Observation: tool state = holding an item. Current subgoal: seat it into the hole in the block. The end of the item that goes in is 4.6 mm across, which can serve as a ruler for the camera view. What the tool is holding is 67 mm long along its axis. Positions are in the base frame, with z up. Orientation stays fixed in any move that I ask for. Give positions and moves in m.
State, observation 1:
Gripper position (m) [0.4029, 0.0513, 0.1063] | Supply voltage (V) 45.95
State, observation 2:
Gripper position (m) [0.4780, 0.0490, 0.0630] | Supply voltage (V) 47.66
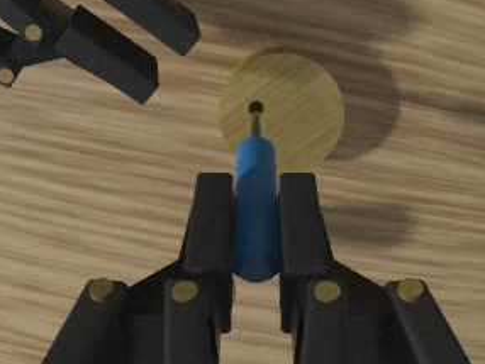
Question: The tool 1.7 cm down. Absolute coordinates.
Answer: [0.4780, 0.0490, 0.0460]
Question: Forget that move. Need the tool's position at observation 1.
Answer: [0.4029, 0.0513, 0.1063]
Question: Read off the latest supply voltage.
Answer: 47.66 V
